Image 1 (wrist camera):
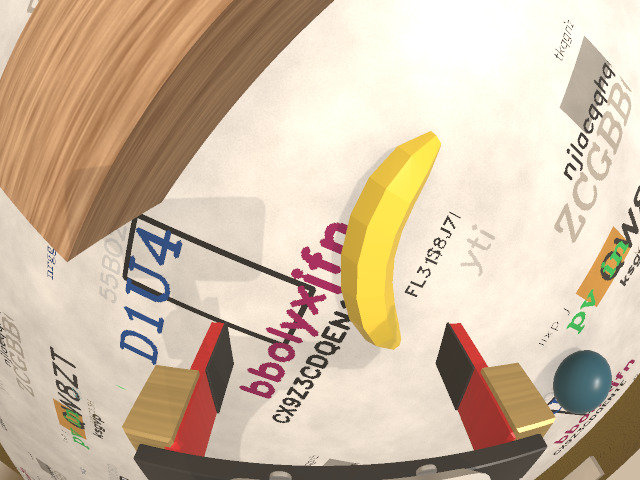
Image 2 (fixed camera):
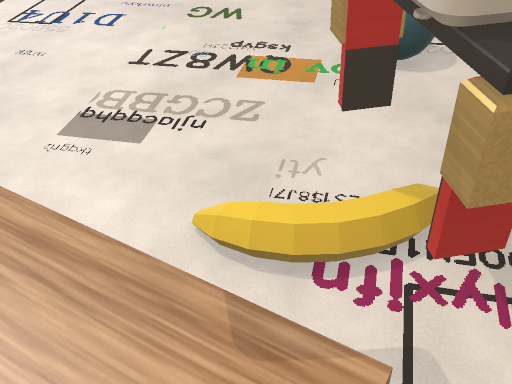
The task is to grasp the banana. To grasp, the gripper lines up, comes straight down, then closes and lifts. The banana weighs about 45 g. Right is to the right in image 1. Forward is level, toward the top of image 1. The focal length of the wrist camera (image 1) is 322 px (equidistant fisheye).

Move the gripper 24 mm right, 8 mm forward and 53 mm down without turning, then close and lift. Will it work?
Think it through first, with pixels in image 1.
Open fingertips: (296, 270) and (451, 271)
Their height above the table: 5 mm
Way in: clear.
The fingers overlap it by 19 mm from their tips.
Width at the pads: 28 mm
Once gripped, the pads press on it about 5° from head-on.
Weight: about 45 g
Center of mass: (380, 255), 15 mm horizontally from the middle of where it's gripped
The pads can hold that.
Answer: Yes
